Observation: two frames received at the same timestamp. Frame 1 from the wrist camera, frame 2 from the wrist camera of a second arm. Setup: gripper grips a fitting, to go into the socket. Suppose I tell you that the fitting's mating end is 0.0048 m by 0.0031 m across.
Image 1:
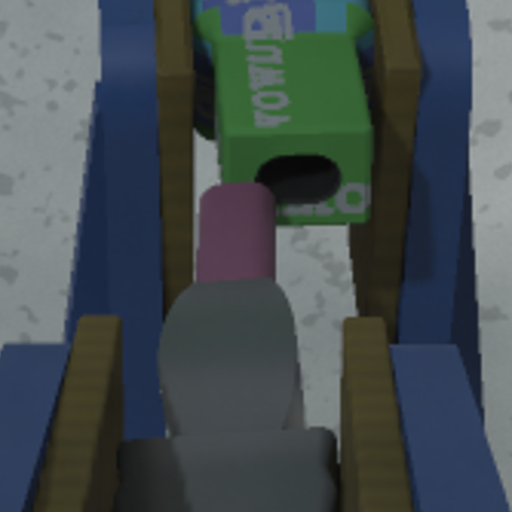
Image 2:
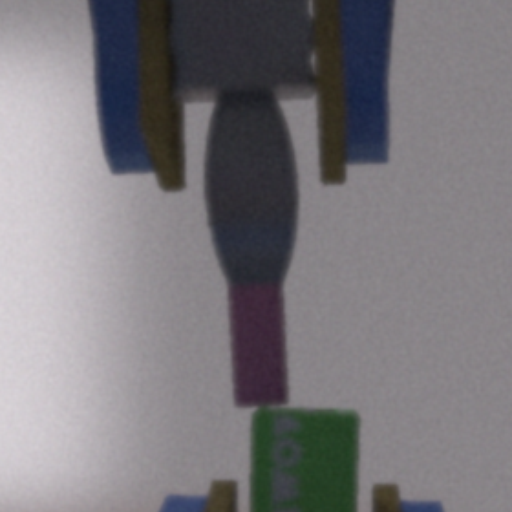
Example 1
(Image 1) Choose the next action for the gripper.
Tilt the fitting's tail end 4.4° right and 2.4° toward the camera, pivoting on its tip. Twist it 5.6° clockwise, as seen from its tail end. Move the fitting 0.0039 m right and 0.0008 m toward the camera. Then slide it straight in.
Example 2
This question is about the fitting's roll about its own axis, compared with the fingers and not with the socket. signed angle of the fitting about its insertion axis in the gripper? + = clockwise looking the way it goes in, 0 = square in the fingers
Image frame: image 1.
-5.6°
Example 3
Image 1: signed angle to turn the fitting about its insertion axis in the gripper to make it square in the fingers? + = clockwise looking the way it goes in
+5.6°
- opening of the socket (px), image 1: (298, 180)
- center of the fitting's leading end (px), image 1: (237, 201)
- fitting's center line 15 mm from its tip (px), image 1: (233, 355)
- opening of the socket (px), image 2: (306, 409)
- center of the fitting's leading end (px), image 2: (261, 405)
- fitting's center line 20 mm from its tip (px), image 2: (249, 168)
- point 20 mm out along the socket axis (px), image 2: (311, 177)
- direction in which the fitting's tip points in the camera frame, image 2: [0.04, 0.99, 0.14]
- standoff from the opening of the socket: 0.0003 m
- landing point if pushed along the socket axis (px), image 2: (261, 409)
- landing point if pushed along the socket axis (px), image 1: (236, 198)
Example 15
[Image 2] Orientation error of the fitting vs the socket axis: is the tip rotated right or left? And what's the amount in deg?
4.2° right
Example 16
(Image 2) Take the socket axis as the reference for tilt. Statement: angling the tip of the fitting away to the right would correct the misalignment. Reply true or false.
false
